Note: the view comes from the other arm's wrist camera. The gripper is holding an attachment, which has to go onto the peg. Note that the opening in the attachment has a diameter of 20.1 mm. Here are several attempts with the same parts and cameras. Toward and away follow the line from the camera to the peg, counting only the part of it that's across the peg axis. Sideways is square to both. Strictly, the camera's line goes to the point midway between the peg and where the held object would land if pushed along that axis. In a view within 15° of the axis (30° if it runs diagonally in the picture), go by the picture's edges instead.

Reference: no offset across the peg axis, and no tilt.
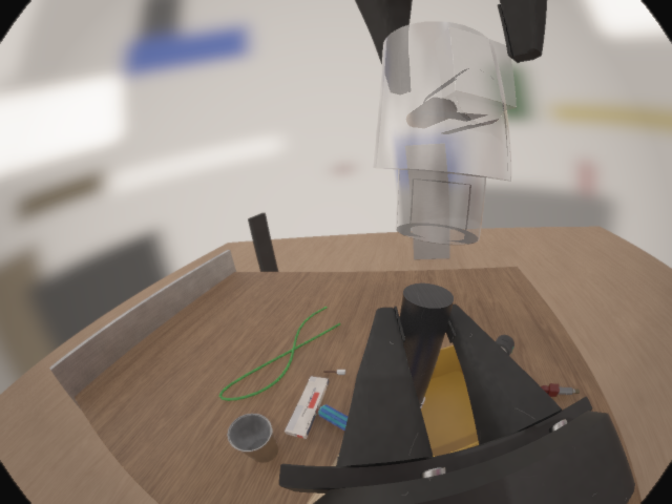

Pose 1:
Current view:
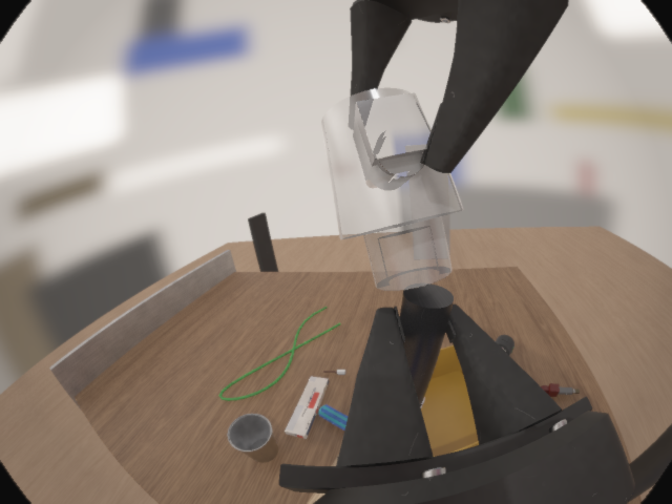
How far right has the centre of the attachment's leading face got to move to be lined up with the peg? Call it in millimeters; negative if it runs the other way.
+6.7
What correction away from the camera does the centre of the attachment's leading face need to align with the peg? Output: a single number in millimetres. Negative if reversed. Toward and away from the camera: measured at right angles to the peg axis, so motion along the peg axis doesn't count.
-1.5
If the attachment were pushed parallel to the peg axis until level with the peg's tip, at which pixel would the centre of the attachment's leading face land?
[412, 290]

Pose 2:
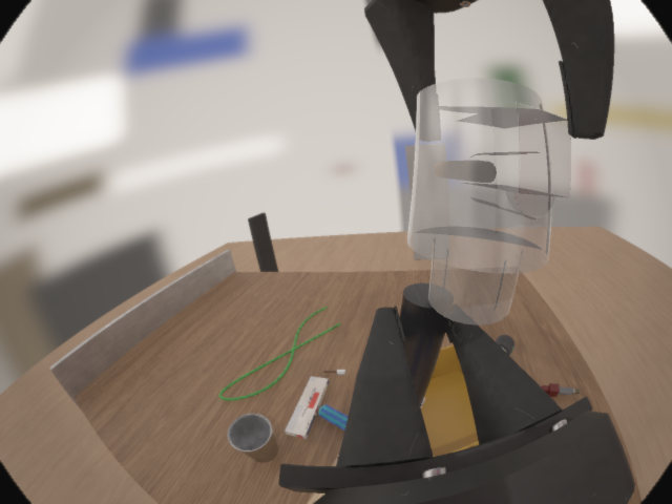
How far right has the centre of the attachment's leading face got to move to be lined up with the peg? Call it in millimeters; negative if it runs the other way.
-15.4
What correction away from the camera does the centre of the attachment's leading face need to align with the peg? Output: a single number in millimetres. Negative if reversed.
+4.9
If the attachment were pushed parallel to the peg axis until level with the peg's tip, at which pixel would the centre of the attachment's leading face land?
[467, 309]

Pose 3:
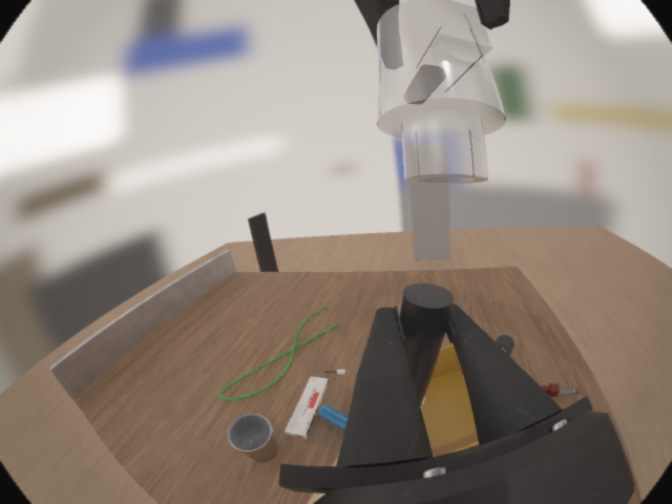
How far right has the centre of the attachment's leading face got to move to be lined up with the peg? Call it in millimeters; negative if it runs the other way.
-1.6
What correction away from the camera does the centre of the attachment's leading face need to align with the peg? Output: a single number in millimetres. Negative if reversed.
-4.5
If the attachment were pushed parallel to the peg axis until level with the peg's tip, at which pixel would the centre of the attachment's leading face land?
[433, 290]

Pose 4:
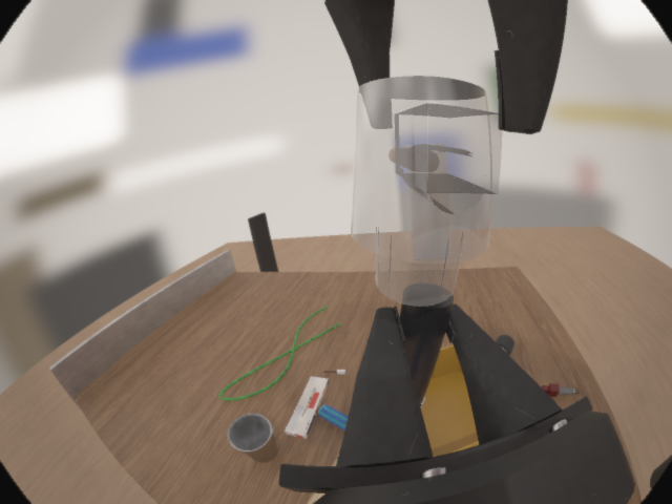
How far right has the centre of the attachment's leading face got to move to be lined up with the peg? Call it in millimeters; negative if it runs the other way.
+5.8
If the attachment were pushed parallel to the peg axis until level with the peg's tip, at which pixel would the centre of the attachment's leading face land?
[413, 293]

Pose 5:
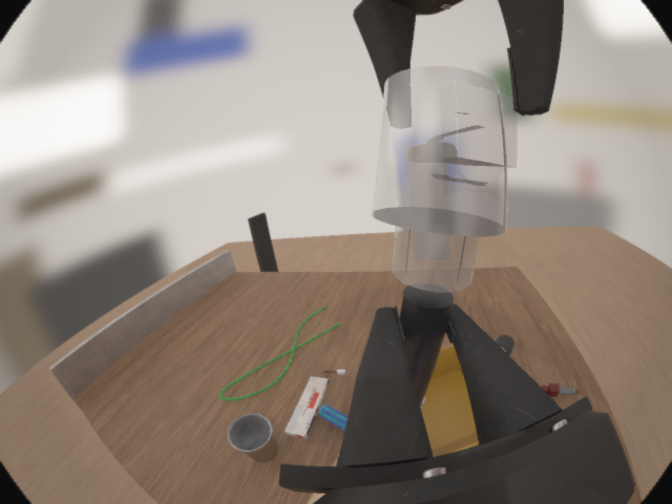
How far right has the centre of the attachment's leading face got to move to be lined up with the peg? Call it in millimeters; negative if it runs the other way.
0.0
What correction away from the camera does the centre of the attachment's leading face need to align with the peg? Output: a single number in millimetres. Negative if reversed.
0.0
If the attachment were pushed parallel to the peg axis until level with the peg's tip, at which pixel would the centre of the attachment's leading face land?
[428, 294]

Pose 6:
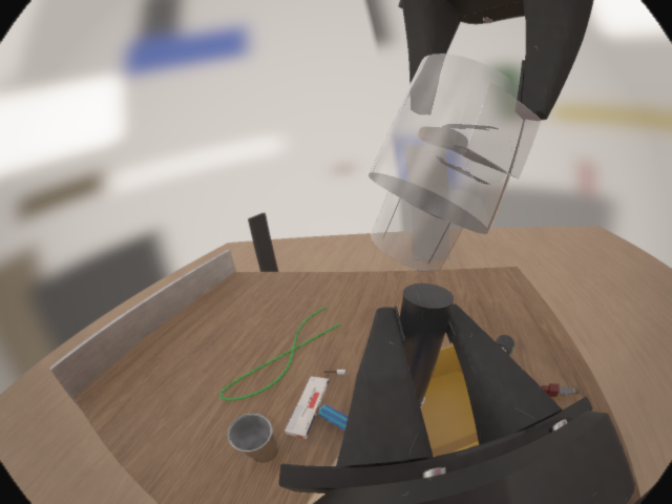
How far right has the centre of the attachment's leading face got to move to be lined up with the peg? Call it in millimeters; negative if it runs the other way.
+10.5
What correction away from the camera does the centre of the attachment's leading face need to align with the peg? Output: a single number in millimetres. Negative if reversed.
-4.1
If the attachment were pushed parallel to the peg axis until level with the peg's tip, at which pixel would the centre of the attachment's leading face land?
[402, 286]

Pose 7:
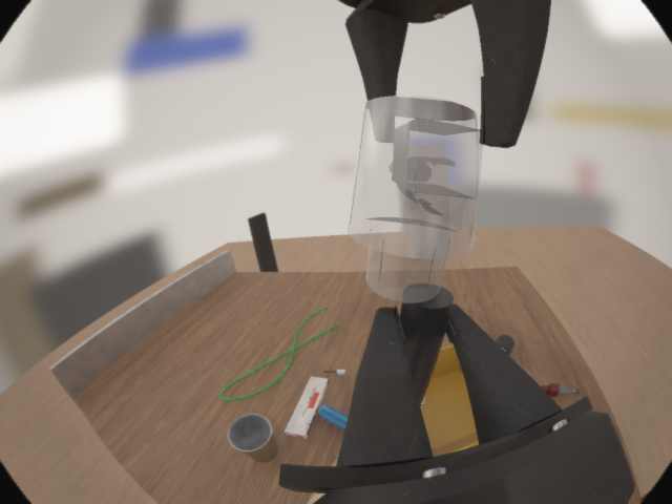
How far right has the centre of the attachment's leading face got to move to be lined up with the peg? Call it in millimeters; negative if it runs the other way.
+10.6
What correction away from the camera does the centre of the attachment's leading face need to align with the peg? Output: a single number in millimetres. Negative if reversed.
-5.1
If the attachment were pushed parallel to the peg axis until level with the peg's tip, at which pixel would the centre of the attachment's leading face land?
[402, 285]
